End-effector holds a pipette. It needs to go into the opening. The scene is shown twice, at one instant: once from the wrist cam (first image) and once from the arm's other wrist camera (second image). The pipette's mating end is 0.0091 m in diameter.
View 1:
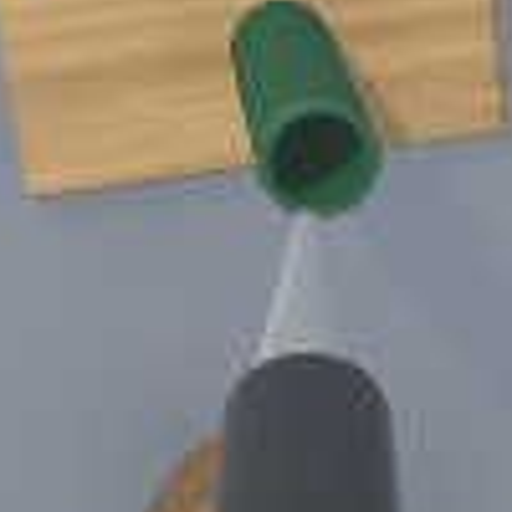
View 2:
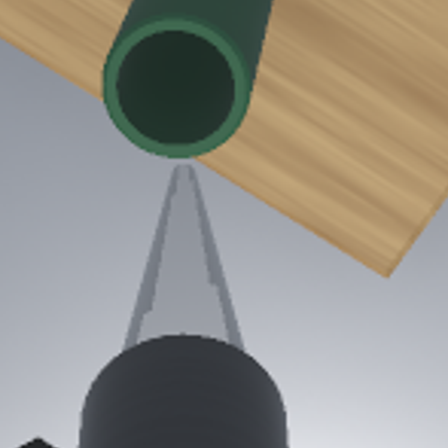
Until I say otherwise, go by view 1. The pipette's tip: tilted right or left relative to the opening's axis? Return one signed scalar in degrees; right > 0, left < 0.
+6

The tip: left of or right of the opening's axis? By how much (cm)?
0.3 cm left
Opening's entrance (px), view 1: (319, 160)
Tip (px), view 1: (307, 220)
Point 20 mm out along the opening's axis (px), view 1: (343, 233)
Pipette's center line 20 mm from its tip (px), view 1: (307, 315)
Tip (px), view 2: (183, 175)
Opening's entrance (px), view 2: (175, 88)
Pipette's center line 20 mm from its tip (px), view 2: (183, 289)
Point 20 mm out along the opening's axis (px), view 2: (147, 171)
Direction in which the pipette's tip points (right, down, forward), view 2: [0.00, -0.46, 0.89]
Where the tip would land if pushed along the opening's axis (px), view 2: (203, 108)
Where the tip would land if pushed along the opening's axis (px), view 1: (290, 163)
